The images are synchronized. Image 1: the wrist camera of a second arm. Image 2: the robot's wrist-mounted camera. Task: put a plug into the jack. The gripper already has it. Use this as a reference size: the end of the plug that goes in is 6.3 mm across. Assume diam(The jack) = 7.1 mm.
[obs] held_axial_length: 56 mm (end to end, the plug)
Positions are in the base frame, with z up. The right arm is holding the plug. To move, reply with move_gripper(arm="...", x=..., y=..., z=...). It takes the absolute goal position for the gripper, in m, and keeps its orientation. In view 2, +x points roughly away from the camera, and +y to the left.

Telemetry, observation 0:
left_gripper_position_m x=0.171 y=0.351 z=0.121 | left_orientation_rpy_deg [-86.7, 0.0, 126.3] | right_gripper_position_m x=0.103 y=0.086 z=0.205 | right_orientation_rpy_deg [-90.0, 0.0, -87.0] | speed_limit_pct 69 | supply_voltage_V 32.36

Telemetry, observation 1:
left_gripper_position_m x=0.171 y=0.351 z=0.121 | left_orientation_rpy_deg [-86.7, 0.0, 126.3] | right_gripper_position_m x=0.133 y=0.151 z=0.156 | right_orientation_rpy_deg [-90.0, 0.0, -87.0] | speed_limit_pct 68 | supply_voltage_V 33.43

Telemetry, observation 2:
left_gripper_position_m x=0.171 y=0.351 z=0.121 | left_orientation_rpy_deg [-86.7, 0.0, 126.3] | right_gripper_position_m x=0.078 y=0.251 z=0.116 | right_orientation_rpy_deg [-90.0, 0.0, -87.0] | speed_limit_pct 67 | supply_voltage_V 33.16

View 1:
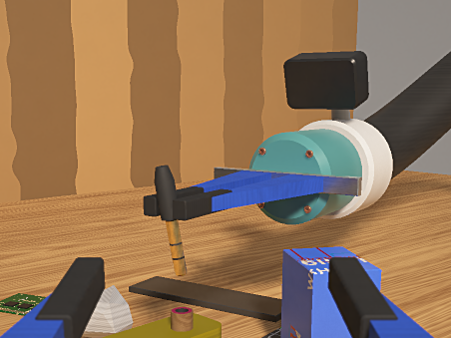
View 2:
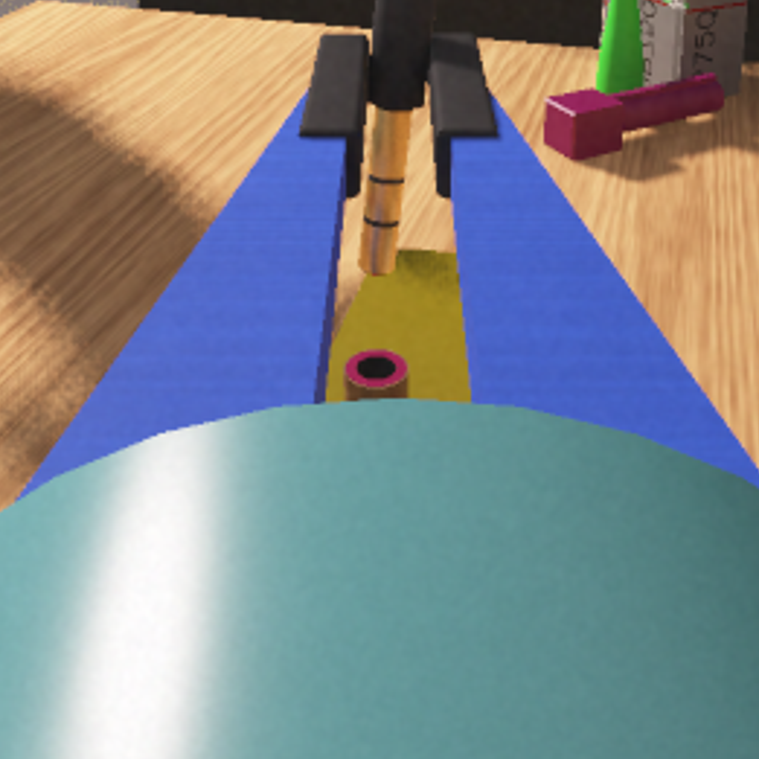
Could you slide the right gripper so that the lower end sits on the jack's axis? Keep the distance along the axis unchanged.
move_gripper(arm="right", x=0.078, y=0.251, z=0.116)

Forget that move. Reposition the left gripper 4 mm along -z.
move_gripper(arm="left", x=0.171, y=0.351, z=0.117)

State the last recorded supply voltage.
33.16 V

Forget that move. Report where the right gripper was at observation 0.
x=0.103 y=0.086 z=0.205
